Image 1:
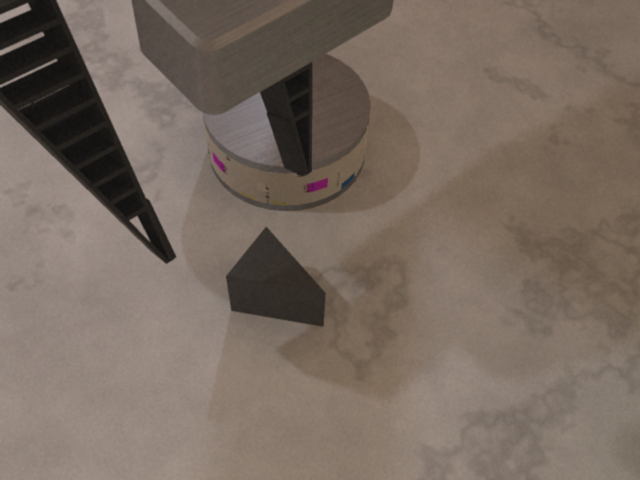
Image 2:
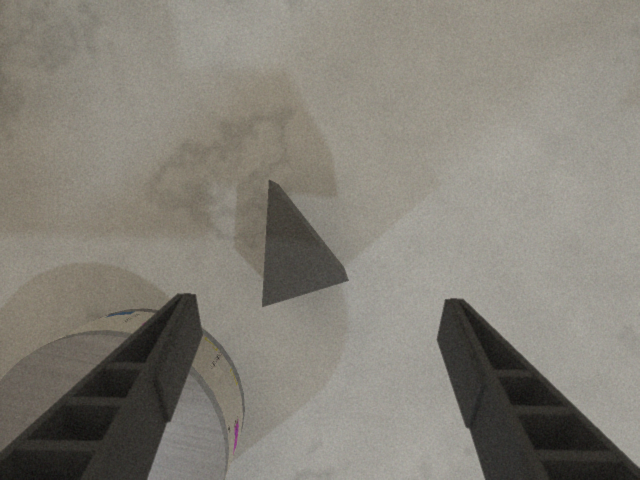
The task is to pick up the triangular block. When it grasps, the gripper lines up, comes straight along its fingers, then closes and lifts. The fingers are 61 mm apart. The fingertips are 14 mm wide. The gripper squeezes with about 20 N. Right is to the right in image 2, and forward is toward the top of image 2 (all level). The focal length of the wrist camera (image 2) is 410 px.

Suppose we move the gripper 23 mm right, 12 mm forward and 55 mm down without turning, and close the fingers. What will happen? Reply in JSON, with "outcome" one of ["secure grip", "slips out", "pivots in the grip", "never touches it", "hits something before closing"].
{"outcome": "hits something before closing"}
